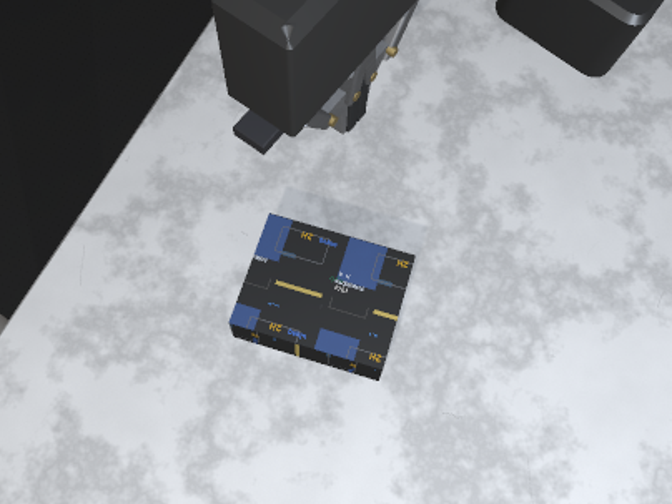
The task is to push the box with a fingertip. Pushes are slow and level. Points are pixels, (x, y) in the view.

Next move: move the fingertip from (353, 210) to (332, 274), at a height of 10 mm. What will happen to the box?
It slides along with almost no turn.
